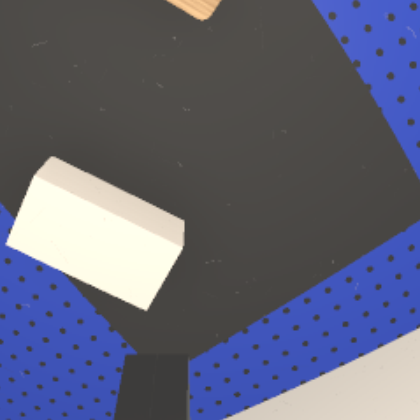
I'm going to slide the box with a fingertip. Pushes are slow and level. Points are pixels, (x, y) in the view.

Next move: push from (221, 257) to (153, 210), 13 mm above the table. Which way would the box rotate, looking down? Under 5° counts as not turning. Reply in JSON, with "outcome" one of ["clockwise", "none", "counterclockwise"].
{"outcome": "counterclockwise"}
